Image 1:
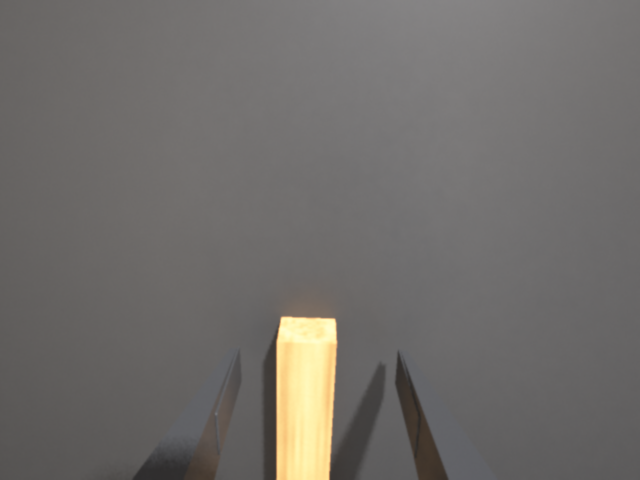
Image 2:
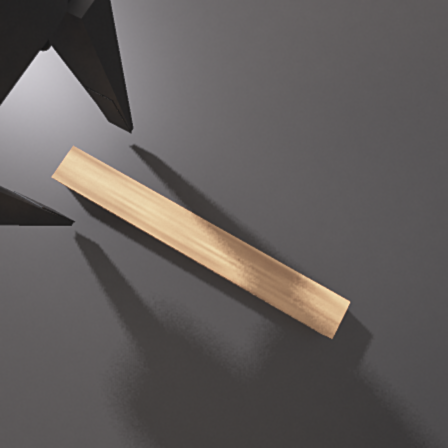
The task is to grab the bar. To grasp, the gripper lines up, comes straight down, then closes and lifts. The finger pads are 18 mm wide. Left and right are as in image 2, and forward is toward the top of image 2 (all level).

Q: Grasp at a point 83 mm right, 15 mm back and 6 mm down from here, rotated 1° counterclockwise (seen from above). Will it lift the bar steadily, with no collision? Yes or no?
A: No
